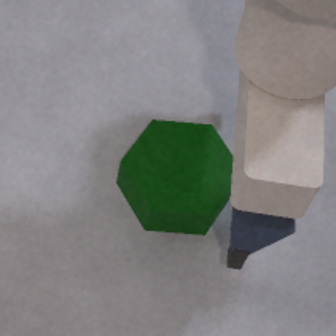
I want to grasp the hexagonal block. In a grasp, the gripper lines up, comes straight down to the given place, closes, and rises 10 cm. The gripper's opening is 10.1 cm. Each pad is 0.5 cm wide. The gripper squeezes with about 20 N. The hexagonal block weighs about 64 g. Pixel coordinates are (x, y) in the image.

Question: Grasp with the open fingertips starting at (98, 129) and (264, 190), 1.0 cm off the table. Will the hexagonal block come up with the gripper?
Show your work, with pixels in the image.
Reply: Way in: clear.
The fingers overlap it by 1.4 cm from their tips.
Width at the pads: 5.9 cm
Once gripped, the pads press on it about 5° from head-on.
Weight: about 64 g
Center of mass: (178, 177), 1.3 cm horizontally from the middle of where it's gripped
The pads can hold that.
Answer: Yes
